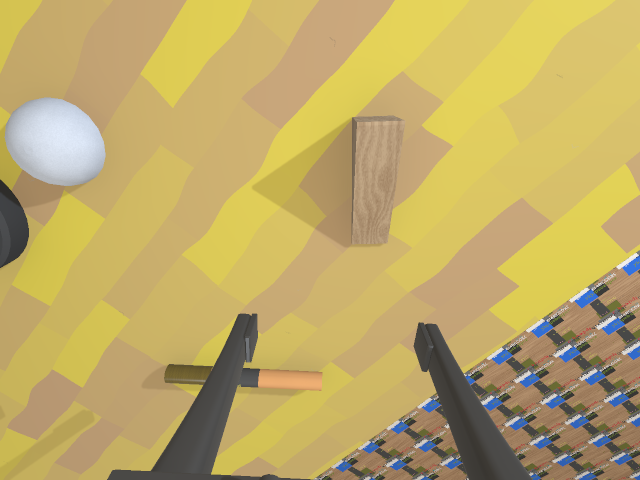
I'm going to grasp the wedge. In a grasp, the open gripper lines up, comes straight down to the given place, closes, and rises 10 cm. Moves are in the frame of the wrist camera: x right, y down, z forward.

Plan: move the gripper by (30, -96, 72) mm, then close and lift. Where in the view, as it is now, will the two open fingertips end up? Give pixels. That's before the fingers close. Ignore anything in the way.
(327, 142) and (431, 148)

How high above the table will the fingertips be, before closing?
21 mm

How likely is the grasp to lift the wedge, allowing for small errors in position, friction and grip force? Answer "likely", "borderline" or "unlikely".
likely

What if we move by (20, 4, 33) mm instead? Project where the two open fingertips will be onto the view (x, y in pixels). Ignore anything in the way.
(309, 317) and (437, 324)

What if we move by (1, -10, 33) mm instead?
(272, 289) and (399, 296)

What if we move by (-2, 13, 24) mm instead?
(263, 339) and (398, 346)

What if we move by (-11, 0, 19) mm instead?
(241, 315) and (380, 323)
